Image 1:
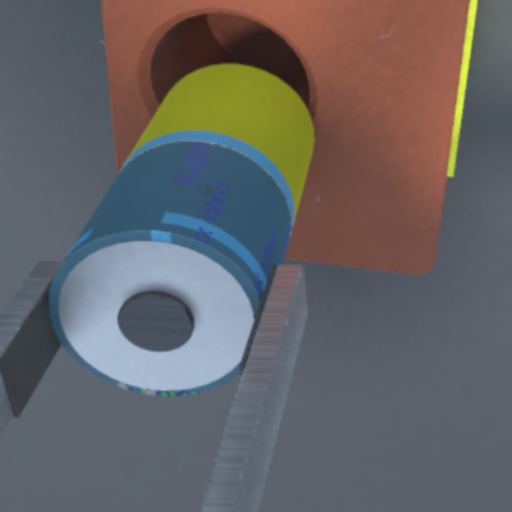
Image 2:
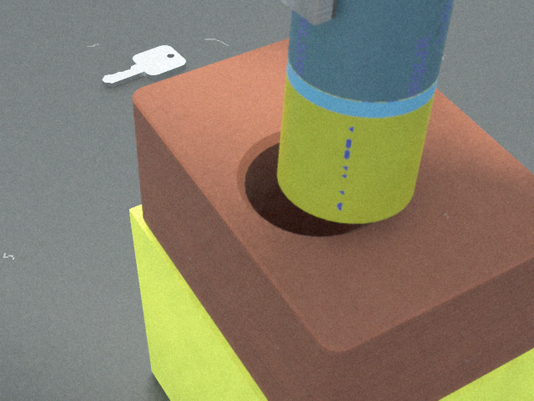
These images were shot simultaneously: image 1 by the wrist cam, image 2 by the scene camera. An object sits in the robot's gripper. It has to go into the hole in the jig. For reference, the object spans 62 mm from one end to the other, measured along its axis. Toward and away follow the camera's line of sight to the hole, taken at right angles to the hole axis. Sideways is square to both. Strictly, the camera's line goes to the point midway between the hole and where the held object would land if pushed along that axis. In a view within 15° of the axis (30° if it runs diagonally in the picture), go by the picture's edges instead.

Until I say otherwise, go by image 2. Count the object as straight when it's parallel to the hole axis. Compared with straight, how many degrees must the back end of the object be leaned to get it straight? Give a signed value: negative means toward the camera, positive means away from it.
-6°
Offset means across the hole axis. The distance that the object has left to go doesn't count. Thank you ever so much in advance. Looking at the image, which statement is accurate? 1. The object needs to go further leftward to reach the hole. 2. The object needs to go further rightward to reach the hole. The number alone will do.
1
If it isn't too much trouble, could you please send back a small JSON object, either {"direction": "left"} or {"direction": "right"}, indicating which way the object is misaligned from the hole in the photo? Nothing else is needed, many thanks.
{"direction": "right"}
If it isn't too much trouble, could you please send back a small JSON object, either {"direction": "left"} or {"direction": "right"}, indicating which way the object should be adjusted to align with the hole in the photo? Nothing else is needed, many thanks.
{"direction": "left"}
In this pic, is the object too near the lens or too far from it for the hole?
Too near
